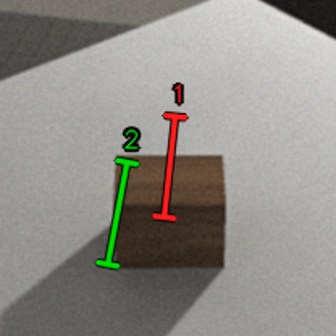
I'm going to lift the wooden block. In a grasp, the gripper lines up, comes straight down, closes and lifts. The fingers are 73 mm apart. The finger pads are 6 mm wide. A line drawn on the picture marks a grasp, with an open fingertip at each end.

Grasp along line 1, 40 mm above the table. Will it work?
No.
